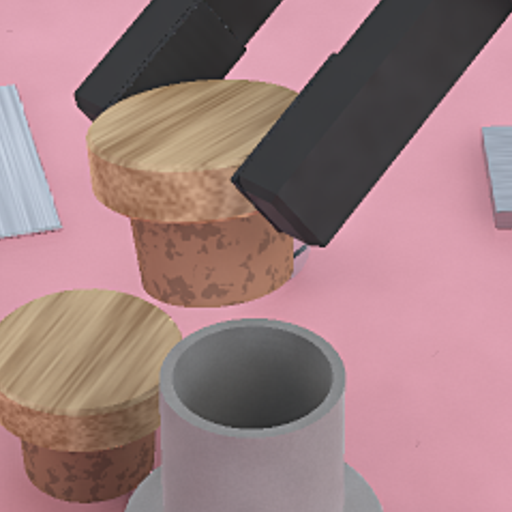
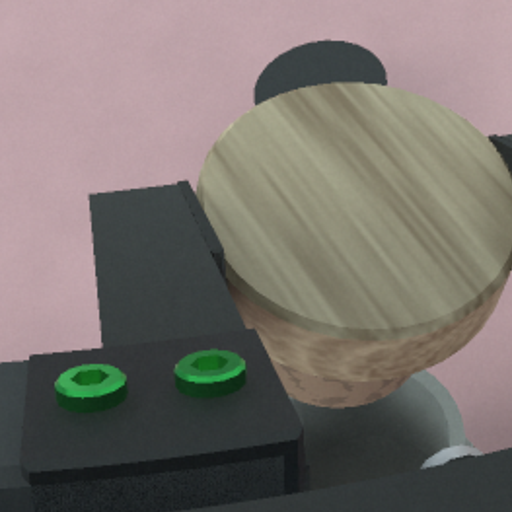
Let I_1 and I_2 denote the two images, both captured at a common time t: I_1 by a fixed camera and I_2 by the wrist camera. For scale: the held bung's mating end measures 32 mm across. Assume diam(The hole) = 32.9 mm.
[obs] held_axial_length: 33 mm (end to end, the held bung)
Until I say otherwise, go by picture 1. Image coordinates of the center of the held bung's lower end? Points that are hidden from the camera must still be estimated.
(217, 273)
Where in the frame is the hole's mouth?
(252, 376)
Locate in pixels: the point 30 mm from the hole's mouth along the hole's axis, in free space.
(251, 257)
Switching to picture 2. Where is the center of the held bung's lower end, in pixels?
(334, 324)
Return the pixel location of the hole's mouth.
(358, 444)
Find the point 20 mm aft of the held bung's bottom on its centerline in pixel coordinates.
(351, 249)
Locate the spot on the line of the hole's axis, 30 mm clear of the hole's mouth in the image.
(344, 364)
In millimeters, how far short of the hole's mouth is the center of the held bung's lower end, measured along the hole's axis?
29.3 mm
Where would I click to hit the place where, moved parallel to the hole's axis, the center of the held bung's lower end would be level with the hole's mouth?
(349, 407)
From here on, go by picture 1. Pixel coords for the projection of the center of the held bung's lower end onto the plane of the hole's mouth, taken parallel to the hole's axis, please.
(219, 390)
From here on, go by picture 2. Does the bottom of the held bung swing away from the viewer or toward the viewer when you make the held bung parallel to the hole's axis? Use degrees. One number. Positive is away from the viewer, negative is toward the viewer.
-1
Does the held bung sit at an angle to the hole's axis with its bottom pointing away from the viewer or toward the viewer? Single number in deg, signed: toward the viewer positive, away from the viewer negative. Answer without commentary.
-1
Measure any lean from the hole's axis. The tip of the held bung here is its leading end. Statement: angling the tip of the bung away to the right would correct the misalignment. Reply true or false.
true
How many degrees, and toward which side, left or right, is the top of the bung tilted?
13 degrees, right
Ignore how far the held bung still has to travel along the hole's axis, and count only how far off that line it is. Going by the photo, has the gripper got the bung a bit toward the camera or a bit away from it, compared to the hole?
A bit away from the camera, 8.0 mm.
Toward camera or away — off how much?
8.0 mm away from the camera.
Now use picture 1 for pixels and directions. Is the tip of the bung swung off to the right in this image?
Yes.
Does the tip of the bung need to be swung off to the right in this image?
No.
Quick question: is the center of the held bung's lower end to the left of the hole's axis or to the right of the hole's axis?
Left
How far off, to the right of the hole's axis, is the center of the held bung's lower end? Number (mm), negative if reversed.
-6.8
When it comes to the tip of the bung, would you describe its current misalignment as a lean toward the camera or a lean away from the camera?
Toward
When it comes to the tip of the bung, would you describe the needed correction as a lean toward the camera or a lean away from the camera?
Away
